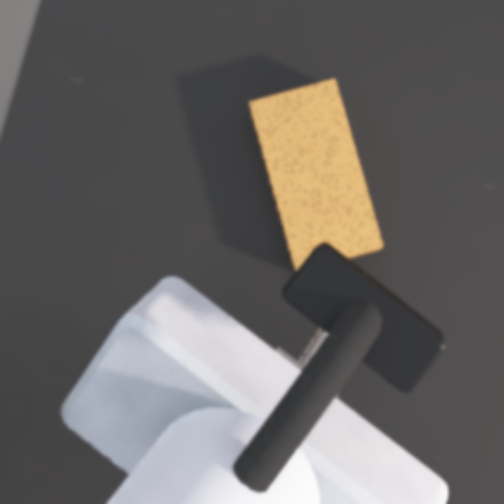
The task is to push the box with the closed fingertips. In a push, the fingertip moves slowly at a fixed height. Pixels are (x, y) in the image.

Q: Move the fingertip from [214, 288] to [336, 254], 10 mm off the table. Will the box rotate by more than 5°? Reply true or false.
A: true
